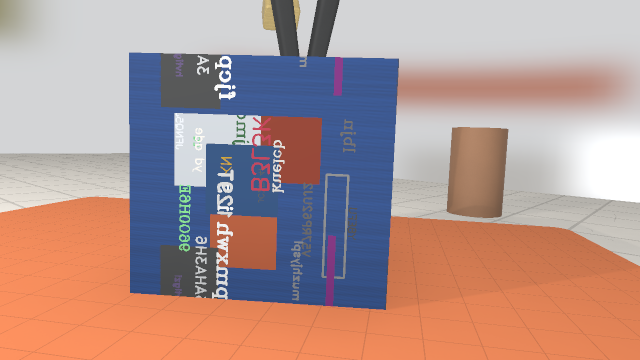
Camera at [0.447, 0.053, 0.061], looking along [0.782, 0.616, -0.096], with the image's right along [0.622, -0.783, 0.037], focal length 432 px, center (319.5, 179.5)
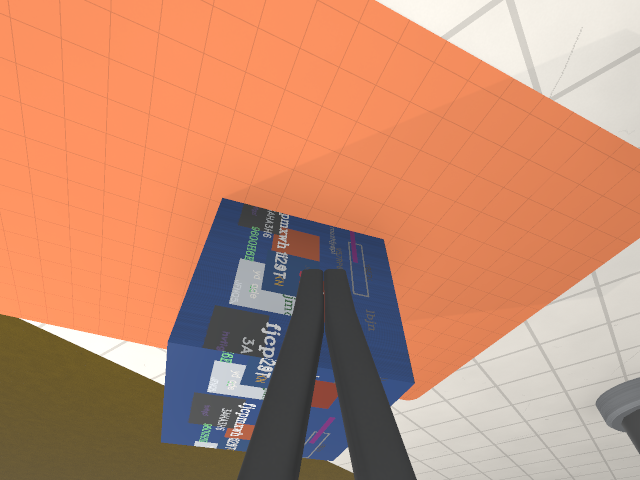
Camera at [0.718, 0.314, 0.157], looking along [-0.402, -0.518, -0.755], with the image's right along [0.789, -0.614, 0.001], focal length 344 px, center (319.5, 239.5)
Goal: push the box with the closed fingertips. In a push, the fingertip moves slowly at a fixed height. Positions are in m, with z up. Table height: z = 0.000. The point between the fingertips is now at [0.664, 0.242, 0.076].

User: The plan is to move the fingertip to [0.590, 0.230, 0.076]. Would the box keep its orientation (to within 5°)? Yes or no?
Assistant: No

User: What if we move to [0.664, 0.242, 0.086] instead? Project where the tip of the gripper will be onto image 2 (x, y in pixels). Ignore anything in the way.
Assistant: [324, 306]

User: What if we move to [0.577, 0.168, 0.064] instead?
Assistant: [283, 394]
